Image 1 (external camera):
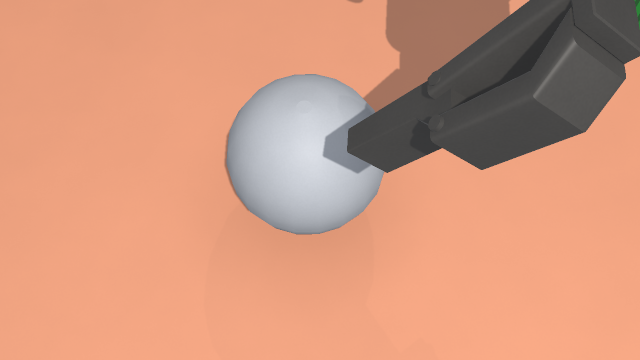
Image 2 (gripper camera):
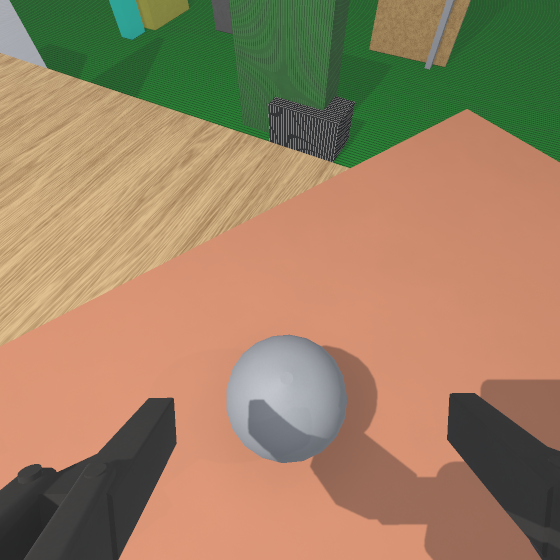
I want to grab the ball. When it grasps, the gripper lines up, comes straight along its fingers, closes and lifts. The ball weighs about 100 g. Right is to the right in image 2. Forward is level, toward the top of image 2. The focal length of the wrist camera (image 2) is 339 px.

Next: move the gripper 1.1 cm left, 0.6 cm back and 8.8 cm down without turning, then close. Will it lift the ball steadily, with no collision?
No.

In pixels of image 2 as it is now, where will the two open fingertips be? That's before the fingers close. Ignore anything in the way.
[196, 460] and [367, 457]

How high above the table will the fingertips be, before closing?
2.0 cm
